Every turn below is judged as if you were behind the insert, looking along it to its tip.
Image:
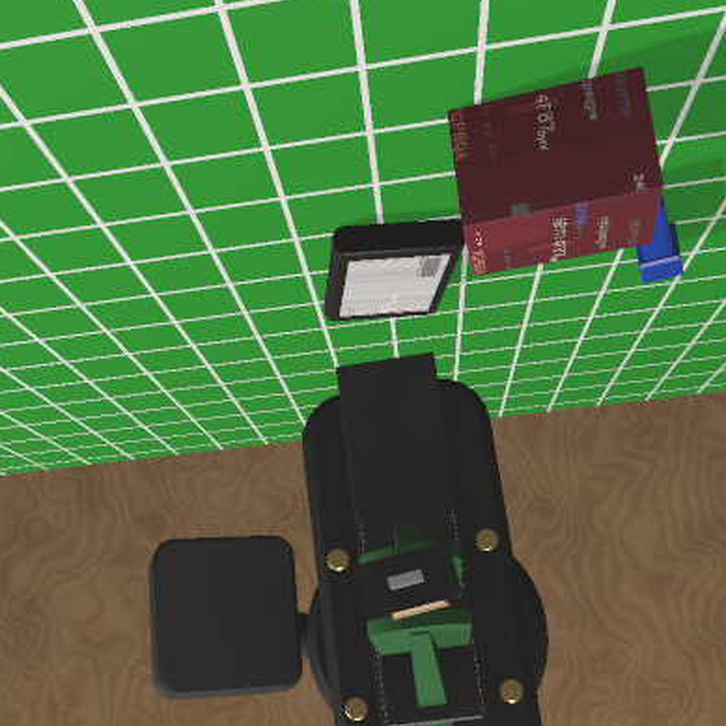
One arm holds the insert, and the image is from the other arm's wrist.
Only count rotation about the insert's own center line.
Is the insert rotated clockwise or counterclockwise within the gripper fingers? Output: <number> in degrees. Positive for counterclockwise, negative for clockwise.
-7
